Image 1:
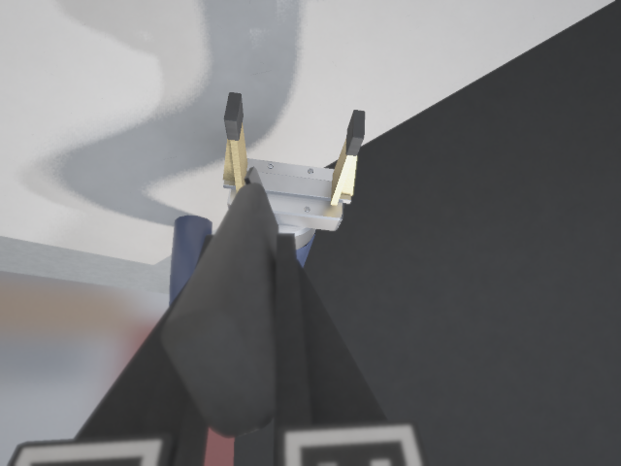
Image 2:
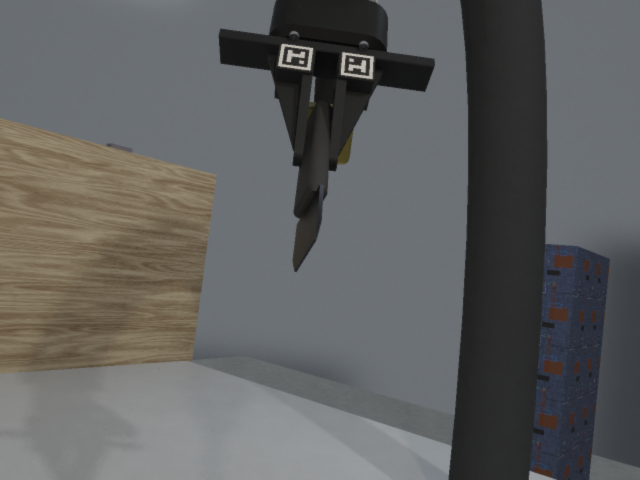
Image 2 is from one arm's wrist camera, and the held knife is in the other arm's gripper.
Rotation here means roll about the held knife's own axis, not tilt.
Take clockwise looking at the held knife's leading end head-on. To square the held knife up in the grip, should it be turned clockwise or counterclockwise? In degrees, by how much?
18° counterclockwise
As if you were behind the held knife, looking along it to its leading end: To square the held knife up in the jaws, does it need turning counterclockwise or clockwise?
clockwise
